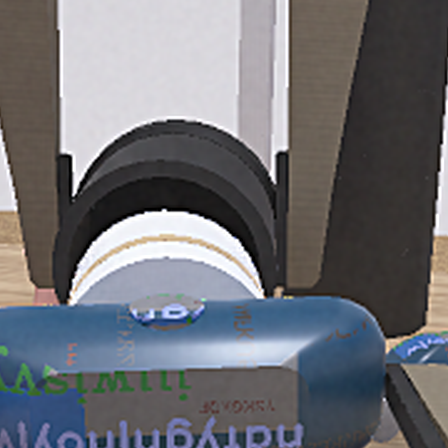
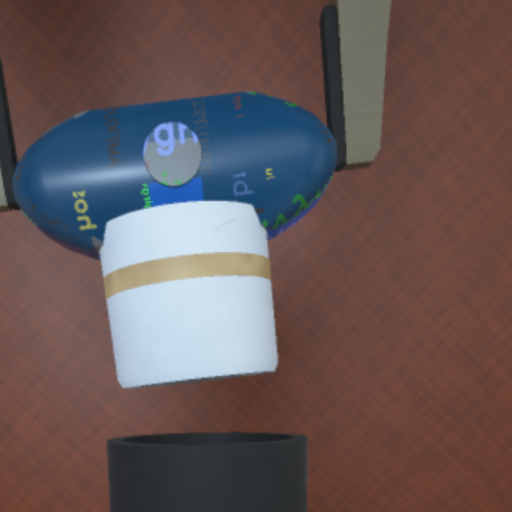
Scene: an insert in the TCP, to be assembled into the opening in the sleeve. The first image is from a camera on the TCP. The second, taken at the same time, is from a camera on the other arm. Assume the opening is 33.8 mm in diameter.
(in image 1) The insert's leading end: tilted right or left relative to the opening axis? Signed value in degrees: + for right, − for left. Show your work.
Leading end at (166, 302)
30 mm back along its center line: (168, 369)
If it were straight, that would be at (148, 369)
The difference has a component of 19.6 px right
At about 7.18 px/mm, that's 19.6 / 7.18 = 2.7 mm
Its tail end leans asin(2.7 / 30) = 5° that way, so its leading end points left
Answer: -5

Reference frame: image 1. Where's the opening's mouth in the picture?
(163, 273)

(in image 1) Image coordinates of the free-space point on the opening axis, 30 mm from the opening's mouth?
(146, 331)

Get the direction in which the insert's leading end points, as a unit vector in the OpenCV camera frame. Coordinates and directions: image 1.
[-0.04, -0.40, 0.92]

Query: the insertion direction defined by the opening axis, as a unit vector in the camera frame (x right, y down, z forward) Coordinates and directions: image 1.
[0.06, -0.40, 0.92]

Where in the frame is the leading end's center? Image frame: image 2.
(199, 380)

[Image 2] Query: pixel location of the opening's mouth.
(207, 437)

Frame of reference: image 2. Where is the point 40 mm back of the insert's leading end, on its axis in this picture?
(173, 156)

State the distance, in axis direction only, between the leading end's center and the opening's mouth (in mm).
11.2 mm

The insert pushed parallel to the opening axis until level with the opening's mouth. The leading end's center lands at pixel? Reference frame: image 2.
(200, 437)

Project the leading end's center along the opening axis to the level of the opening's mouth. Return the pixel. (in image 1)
(172, 282)
